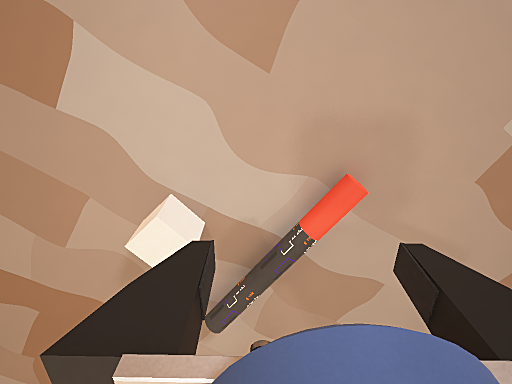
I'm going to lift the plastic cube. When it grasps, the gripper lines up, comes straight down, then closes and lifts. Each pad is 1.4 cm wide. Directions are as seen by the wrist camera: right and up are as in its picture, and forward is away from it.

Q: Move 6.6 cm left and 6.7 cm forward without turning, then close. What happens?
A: It's held firmly, and lifts cleanly.

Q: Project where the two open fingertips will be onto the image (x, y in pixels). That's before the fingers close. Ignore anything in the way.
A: [121, 230] and [235, 232]

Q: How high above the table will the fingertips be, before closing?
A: 0.8 cm
